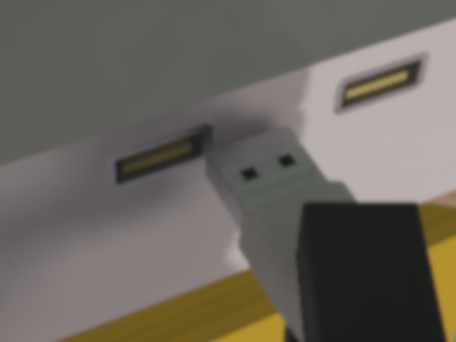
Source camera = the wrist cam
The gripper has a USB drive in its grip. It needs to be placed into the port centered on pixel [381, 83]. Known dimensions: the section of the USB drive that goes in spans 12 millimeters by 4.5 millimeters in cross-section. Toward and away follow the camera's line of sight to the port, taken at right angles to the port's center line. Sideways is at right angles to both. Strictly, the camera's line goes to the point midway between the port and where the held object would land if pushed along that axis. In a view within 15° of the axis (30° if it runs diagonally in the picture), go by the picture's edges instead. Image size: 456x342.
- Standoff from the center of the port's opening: 2 mm
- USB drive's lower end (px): [246, 148]
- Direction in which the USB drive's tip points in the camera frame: [-0.46, -0.73, 0.50]
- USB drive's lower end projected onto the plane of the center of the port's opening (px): [239, 139]
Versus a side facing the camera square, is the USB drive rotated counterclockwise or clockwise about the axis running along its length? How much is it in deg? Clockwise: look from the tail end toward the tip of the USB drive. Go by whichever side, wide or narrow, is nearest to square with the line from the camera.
Clockwise, 25.2°
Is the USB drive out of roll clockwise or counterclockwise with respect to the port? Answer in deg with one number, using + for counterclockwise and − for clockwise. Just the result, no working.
0.0
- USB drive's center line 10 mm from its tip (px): [282, 202]
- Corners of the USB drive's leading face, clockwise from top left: [204, 151], [288, 123], [285, 146], [204, 174]
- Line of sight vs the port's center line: 55.6°
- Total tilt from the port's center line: 0.0°
